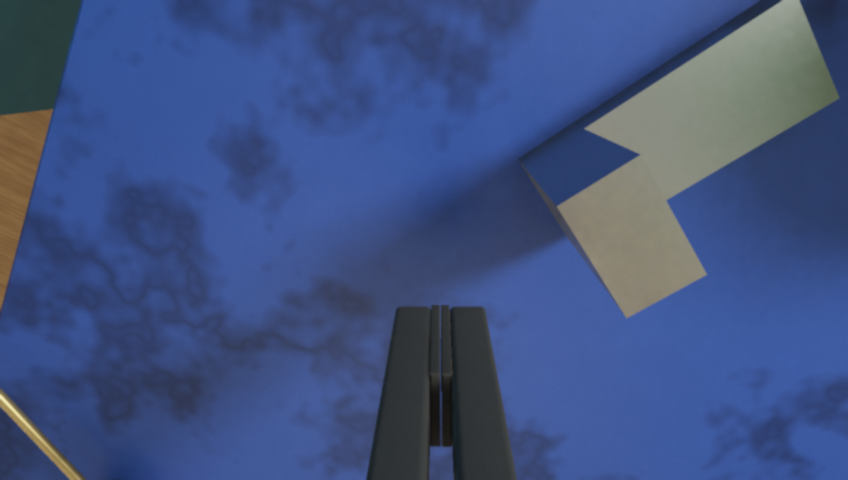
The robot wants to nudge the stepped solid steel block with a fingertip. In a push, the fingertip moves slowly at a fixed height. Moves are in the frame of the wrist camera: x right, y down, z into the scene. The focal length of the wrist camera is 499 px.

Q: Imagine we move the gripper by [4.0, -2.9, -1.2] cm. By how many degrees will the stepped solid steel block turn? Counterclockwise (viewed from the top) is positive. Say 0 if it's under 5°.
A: 0
